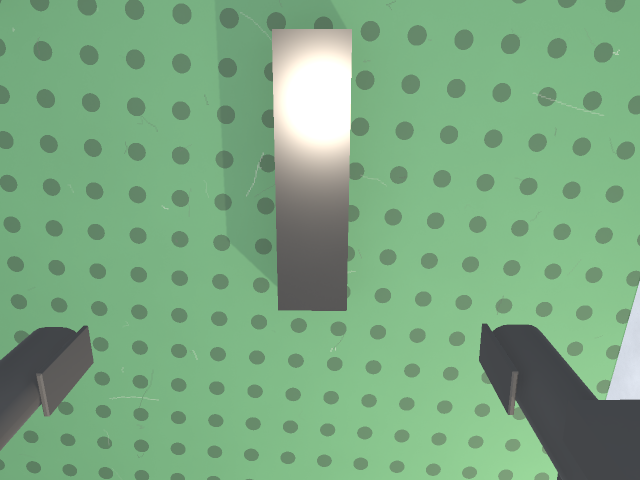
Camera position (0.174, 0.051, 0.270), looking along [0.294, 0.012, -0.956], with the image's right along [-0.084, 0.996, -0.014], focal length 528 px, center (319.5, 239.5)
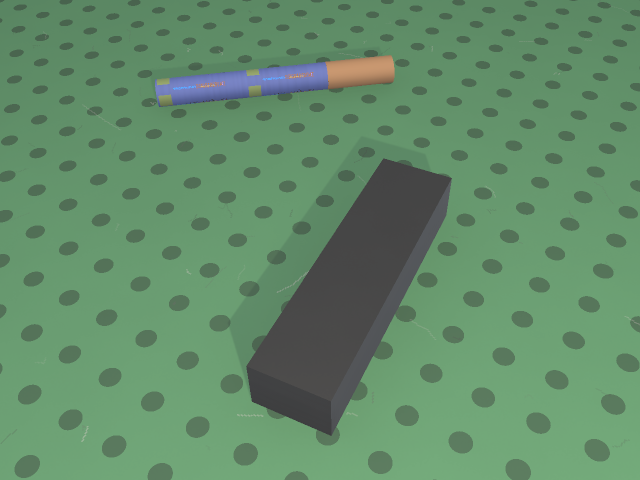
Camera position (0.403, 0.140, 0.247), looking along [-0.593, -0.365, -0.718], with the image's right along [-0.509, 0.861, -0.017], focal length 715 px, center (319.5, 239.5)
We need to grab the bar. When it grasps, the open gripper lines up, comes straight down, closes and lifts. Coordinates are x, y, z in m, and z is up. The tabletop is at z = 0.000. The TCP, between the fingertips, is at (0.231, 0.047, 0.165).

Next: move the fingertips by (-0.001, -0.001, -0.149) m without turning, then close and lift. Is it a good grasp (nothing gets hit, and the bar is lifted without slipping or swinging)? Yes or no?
Yes

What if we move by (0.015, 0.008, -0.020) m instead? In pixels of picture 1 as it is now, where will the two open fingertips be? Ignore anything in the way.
(155, 361) and (478, 360)

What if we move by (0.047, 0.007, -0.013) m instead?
(143, 479) and (461, 478)
